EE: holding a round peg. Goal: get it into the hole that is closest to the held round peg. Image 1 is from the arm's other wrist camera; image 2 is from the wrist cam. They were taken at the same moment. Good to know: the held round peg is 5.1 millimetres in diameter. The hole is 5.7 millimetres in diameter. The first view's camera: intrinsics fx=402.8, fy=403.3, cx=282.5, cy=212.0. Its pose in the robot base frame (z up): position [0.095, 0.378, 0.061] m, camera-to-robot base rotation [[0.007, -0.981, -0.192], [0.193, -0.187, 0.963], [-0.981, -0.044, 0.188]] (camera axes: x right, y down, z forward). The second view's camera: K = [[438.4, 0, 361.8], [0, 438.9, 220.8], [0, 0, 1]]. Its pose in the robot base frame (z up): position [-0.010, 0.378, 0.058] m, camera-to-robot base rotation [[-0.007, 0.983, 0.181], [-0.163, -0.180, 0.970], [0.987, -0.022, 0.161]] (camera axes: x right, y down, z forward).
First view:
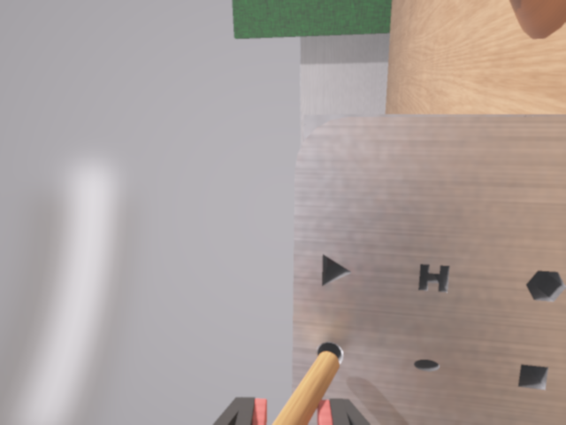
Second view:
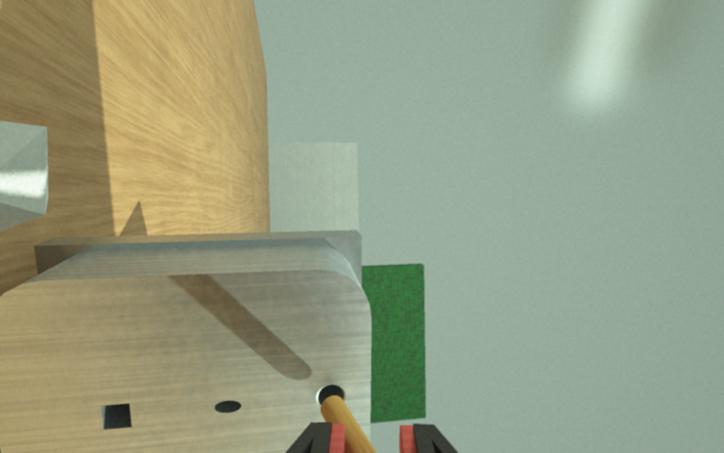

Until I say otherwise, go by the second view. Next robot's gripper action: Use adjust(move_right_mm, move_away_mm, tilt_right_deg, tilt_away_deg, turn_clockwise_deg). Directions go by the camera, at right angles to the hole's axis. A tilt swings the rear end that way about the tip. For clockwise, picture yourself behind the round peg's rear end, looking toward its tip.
adjust(0.1, 0.0, -13, -2, 0)

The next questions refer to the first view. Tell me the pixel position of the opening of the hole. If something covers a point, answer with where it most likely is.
(329, 354)

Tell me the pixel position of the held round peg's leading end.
(328, 362)

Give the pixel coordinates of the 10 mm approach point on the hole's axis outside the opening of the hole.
(325, 379)

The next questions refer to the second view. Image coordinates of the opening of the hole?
(331, 397)

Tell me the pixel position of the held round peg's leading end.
(332, 407)

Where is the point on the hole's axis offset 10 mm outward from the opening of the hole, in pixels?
(335, 427)

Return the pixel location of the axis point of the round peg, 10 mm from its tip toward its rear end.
(349, 436)

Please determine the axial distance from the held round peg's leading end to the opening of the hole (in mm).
3.4

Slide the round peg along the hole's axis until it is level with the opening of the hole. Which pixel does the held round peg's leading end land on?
(330, 397)

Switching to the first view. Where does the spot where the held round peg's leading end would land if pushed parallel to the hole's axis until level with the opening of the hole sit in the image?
(329, 354)
